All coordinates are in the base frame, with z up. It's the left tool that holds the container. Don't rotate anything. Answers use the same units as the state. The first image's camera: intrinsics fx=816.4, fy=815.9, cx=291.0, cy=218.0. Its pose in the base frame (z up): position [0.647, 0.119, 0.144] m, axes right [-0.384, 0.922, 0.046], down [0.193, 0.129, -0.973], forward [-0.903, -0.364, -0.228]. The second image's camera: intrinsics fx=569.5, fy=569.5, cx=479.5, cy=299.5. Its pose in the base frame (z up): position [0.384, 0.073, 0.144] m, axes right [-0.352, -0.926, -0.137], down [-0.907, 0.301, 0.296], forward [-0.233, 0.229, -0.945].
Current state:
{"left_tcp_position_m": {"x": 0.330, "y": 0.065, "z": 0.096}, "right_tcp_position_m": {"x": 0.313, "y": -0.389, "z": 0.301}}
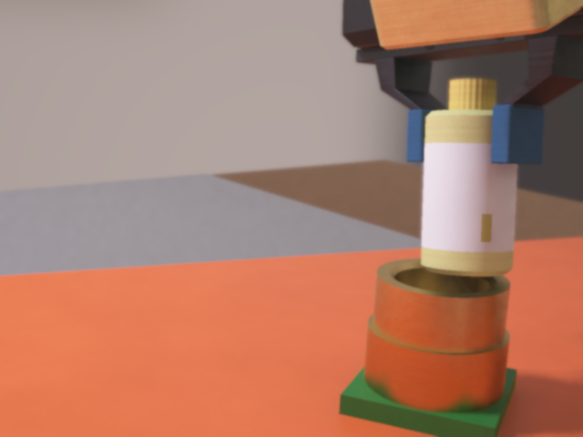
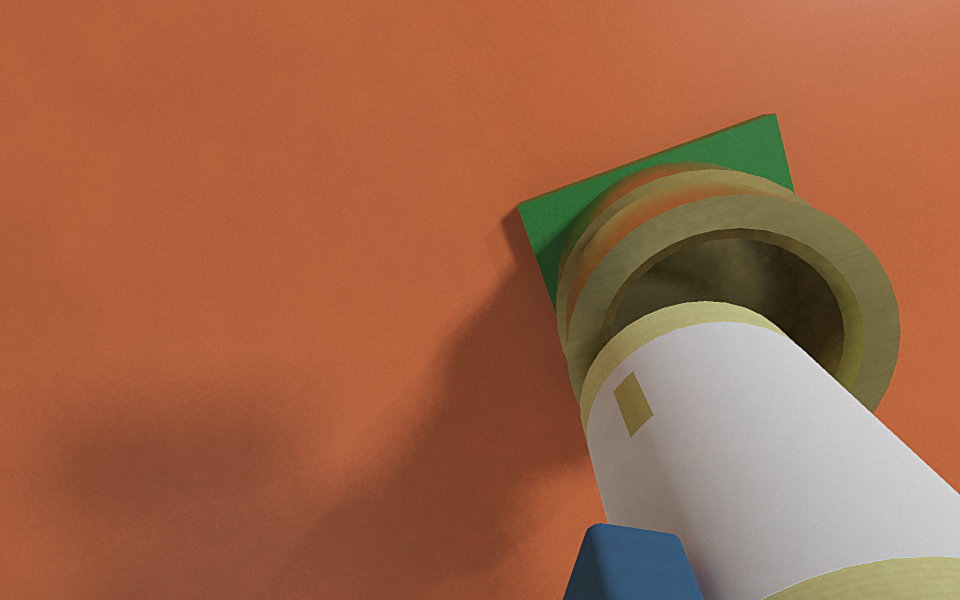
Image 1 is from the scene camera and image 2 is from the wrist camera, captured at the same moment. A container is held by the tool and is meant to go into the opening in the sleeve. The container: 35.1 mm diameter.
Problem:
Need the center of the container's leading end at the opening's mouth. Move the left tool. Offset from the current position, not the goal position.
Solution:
{"x": 0.004, "y": -0.008, "z": -0.003}
